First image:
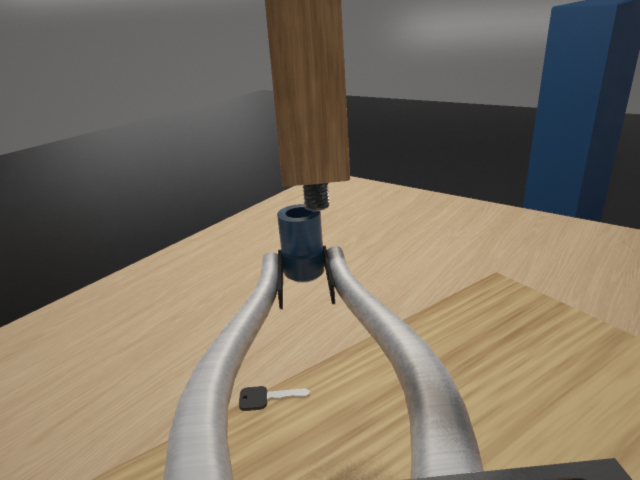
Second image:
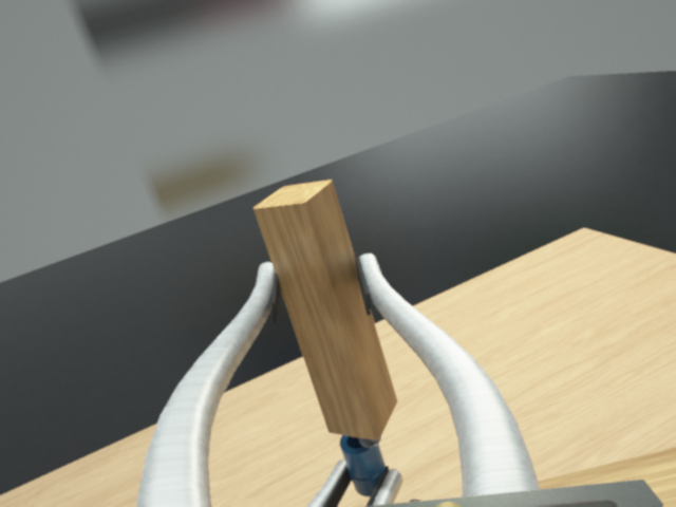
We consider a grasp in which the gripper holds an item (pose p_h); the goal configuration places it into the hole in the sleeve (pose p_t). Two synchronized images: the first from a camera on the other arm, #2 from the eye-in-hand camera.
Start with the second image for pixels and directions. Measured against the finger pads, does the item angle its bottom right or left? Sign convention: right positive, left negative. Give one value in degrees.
12
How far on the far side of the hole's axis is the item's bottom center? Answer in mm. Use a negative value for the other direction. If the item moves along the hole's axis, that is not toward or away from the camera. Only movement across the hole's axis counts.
-4.5
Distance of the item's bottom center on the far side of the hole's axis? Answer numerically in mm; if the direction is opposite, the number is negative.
-4.5
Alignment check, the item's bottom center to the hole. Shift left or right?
left
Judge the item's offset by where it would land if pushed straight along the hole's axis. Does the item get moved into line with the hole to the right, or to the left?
left
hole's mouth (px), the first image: (298, 212)
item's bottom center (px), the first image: (316, 206)
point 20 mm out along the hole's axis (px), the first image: (294, 162)
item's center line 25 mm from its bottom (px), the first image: (312, 142)
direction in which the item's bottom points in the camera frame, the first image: [0.07, 0.89, 0.45]
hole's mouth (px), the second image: (357, 439)
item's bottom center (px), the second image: (370, 439)
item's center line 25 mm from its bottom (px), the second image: (356, 394)
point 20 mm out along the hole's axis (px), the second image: (346, 404)
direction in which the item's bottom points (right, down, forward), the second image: [0.27, 0.89, 0.37]
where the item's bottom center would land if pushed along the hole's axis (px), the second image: (371, 442)
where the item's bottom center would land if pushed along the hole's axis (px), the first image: (317, 211)
